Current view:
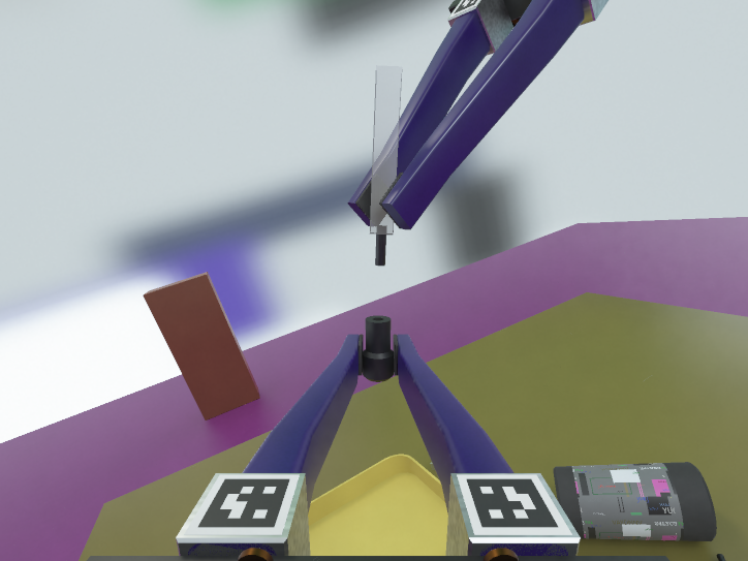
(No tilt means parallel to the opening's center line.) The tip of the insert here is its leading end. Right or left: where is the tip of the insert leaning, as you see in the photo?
left
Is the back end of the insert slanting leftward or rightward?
It slants rightward.
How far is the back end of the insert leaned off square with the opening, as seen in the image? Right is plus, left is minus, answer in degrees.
2.6°
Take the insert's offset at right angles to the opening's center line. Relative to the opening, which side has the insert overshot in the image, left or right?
Right
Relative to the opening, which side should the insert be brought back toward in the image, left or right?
Left
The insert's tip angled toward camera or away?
toward
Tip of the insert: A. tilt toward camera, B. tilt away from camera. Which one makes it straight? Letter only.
B
